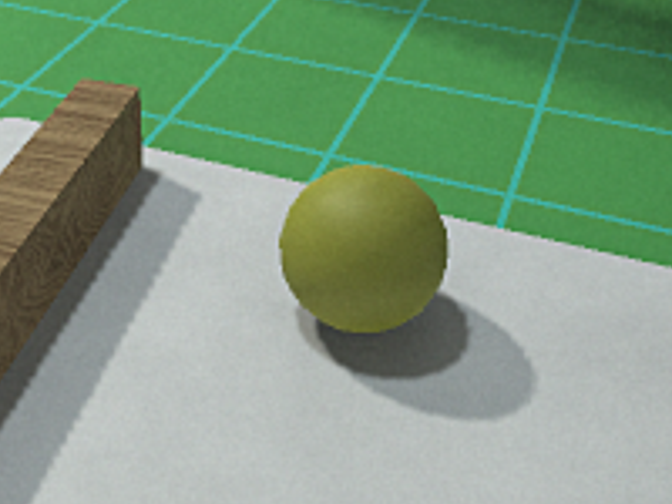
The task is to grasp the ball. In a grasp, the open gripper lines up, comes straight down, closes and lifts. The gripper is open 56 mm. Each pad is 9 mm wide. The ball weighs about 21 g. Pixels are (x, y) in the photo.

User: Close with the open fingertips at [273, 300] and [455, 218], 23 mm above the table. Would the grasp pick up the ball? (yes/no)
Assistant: yes
